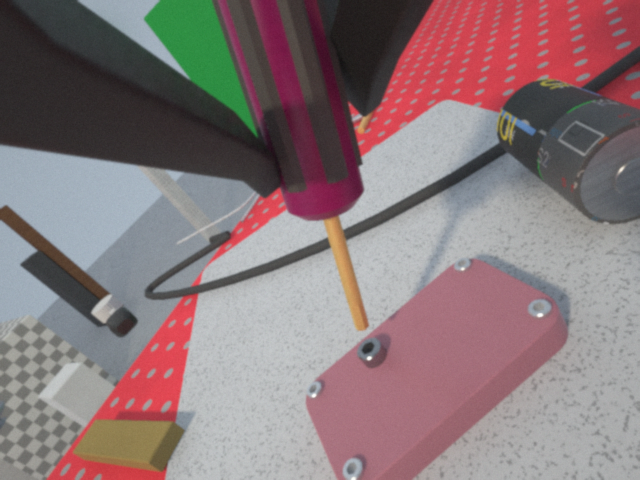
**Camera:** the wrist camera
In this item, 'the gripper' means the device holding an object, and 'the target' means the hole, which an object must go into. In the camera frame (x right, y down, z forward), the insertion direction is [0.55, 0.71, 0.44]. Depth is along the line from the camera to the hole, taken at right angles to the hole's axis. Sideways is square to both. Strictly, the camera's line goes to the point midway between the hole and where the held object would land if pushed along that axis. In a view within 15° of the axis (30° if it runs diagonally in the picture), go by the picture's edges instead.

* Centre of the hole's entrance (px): [368, 347]
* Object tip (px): [362, 327]
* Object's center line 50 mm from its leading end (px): [320, 181]
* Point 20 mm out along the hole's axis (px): [334, 308]
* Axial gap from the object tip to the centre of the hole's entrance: 6.6 mm
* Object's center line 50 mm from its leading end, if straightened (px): [267, 210]
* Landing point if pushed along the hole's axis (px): [372, 339]

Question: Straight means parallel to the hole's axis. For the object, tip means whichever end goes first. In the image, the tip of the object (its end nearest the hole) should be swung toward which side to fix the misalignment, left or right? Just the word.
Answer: right

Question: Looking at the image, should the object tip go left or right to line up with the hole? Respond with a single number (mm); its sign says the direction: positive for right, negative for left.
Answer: -2.8

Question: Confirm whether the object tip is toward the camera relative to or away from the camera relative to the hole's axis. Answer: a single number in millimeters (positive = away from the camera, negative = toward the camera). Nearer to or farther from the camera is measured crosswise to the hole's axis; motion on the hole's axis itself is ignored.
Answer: +1.5
